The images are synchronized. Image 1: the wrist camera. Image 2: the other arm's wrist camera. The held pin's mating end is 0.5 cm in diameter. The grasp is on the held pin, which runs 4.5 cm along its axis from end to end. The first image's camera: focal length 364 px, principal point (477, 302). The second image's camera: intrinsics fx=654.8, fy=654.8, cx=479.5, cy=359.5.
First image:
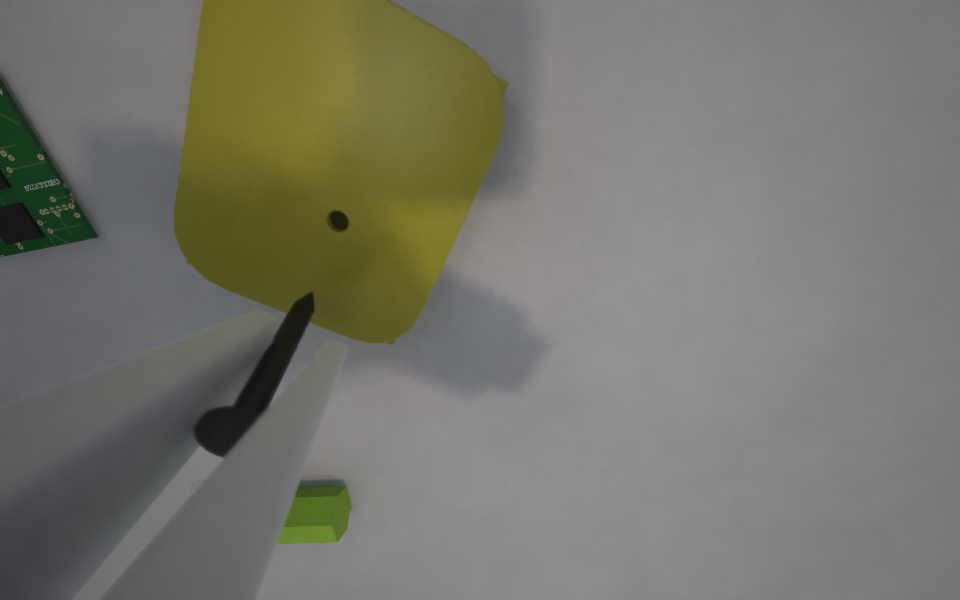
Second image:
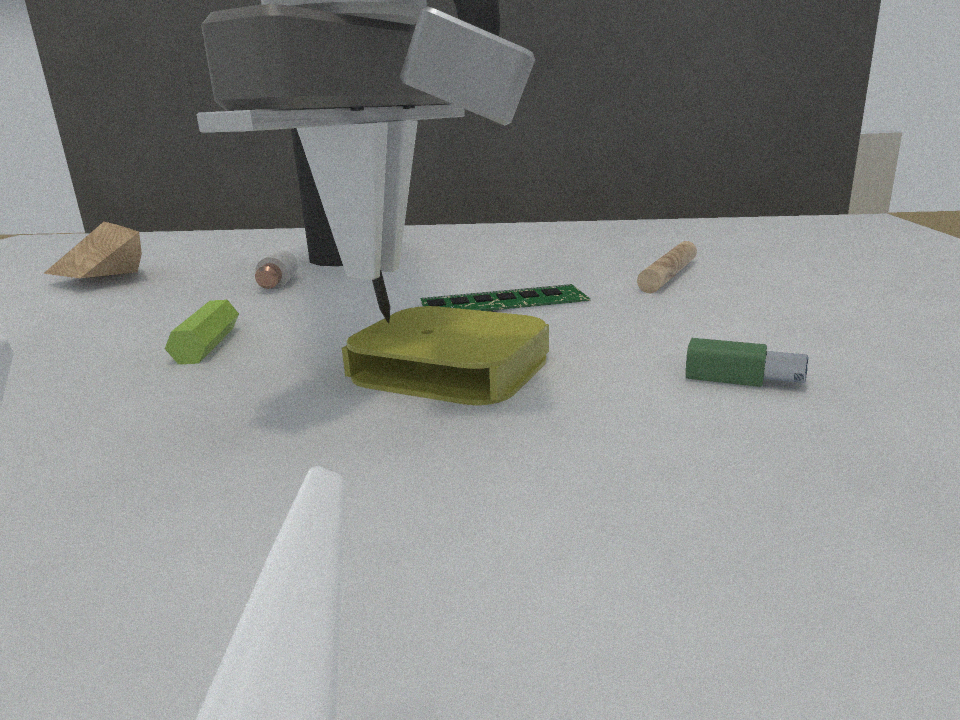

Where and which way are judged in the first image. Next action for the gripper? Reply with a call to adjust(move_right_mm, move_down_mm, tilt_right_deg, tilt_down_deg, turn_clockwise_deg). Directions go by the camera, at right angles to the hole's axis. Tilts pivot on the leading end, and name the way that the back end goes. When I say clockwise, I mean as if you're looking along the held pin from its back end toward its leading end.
adjust(8.7, -18.0, -7, -7, 0)
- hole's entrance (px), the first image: (337, 221)
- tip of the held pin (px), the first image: (311, 292)
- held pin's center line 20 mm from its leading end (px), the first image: (287, 338)
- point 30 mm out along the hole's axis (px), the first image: (275, 257)
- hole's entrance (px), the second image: (427, 332)
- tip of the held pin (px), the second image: (388, 322)
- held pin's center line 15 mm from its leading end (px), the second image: (380, 292)
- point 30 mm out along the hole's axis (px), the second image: (422, 264)
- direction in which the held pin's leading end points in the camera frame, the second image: [0.16, 0.87, 0.47]
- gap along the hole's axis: 0.22 cm
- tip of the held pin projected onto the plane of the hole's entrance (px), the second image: (389, 327)
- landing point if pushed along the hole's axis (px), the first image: (315, 289)
